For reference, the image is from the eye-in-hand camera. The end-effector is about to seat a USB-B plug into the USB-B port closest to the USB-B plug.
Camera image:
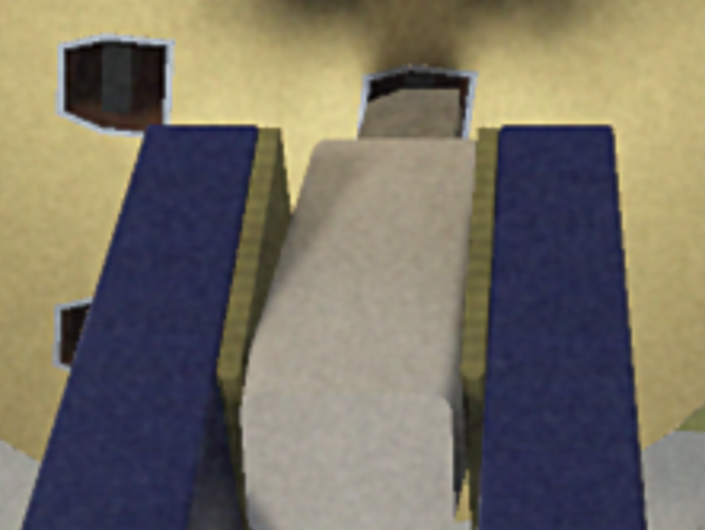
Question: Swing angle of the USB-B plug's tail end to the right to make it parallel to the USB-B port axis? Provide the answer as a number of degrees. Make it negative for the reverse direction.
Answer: 3
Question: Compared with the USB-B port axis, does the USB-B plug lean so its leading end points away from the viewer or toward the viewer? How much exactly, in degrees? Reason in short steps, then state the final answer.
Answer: If it were straight, the USB-B plug would be seen about 36° from end-on
It's seen about 23° from end-on
Its tail end leans 36 - 23 = 13° toward the viewer, so its leading end points away from the viewer
Final answer: 13 degrees away
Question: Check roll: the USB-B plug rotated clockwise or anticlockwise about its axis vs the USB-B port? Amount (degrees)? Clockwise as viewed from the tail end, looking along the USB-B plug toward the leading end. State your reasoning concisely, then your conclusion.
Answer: Across its leading end, its midline runs from (367, 135) to (461, 135)
Matched to the USB-B port, that would run from (368, 129) to (460, 141)
So it's rolled about 8° anticlockwise
Final answer: 8 degrees anticlockwise
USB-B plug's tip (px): (414, 135)
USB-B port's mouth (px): (415, 115)
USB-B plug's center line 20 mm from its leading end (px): (392, 246)
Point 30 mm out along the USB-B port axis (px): (399, 369)
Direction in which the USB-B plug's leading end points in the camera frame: [0.00, -0.36, 0.93]
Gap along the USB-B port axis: 2.9 mm
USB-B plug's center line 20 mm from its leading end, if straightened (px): (404, 300)
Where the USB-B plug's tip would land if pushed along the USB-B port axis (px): (415, 114)
